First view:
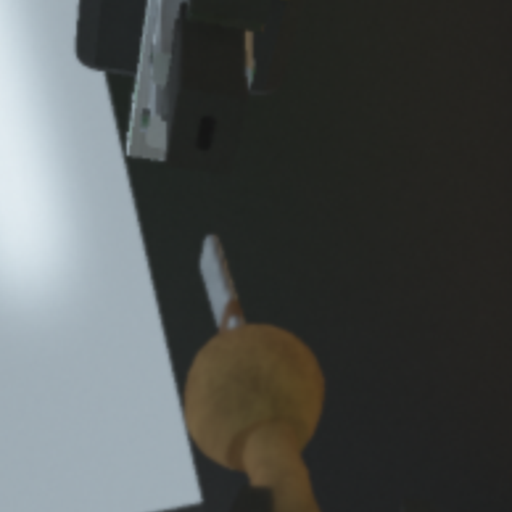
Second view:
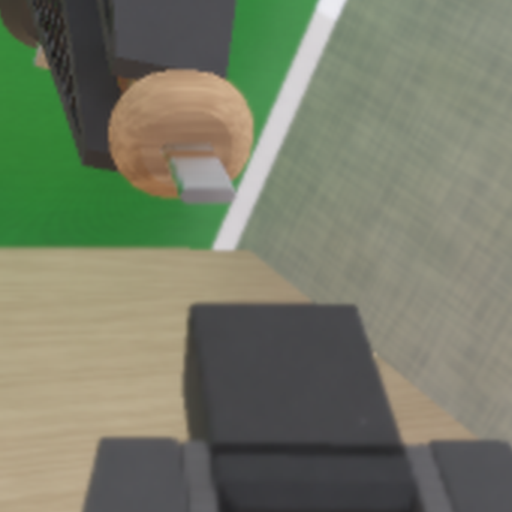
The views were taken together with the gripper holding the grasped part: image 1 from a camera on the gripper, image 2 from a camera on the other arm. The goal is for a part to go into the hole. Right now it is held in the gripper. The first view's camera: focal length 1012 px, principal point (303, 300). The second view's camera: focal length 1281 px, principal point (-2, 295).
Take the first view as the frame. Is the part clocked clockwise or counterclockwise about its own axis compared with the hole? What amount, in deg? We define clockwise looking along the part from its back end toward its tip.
counterclockwise, 0.5°
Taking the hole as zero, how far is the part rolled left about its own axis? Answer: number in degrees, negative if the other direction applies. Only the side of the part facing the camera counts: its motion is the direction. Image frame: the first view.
0.5
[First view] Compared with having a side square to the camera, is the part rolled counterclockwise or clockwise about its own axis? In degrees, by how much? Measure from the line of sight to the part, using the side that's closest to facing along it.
clockwise, 20.7°
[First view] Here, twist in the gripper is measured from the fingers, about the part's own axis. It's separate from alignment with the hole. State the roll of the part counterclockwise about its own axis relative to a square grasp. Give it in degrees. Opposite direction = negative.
-12.6
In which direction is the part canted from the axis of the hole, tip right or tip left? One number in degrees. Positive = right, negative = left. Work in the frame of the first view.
-12.1
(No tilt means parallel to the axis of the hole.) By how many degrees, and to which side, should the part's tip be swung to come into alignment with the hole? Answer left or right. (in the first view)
12.1 degrees, right
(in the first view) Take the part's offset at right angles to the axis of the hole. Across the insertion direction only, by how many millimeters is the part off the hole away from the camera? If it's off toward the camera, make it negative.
-2.6 mm
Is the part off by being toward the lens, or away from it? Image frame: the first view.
Toward the lens, 2.6 mm.
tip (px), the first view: (208, 251)
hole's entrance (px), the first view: (205, 133)
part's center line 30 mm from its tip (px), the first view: (266, 440)
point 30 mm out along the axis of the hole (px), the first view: (206, 281)
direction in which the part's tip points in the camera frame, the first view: [-0.27, -0.74, 0.62]
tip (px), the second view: (208, 195)
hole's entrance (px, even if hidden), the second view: (267, 350)
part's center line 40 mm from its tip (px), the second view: (165, 101)
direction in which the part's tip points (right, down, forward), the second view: [-0.01, 0.39, -0.92]
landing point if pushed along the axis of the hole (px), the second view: (238, 348)
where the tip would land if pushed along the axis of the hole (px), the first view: (207, 119)
